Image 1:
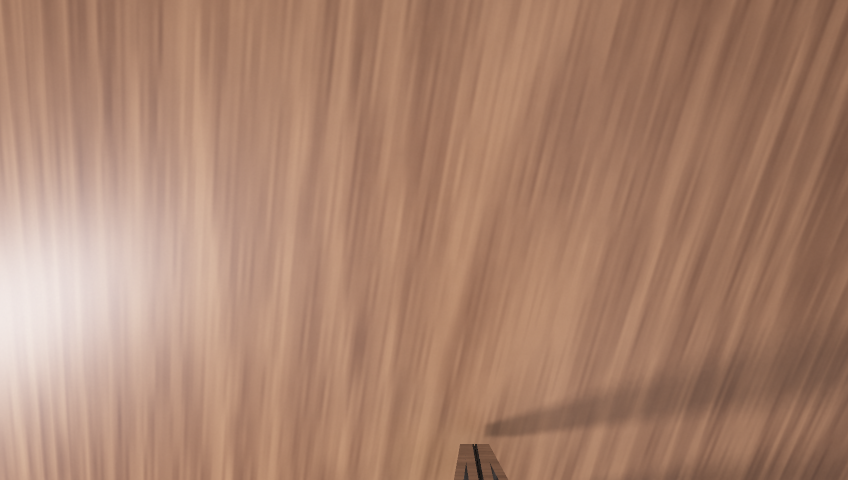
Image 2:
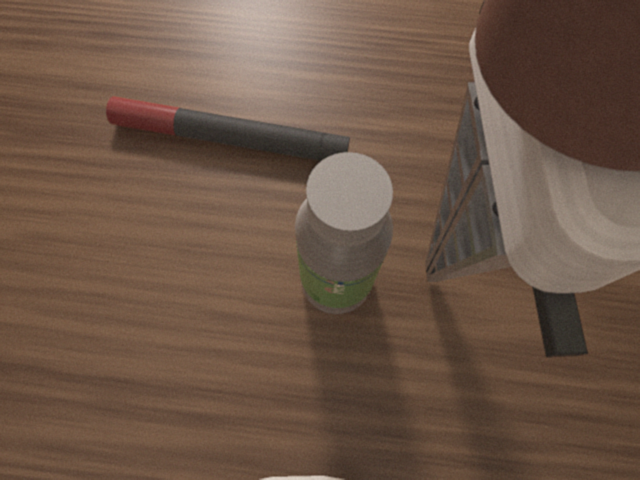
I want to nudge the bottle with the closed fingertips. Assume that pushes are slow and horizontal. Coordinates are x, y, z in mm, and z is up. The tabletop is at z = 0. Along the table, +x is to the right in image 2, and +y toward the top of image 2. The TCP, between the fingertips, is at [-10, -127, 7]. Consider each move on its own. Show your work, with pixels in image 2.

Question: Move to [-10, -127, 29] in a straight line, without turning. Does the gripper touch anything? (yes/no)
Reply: Path of the gripper's tip: [431, 272] to [441, 259]
Height above the table: 7 mm to 29 mm
Nothing is in the way.
Answer: no

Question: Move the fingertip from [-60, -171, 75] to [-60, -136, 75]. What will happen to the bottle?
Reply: Center of mass: [340, 249]
Path: [346, 337] to [345, 243]
The push is 75 mm up, and the edge of the base is 19 mm past the center of mass.
Tipping takes table friction over about 0.3, and most tables have more.
Answer: It starts to tip over.
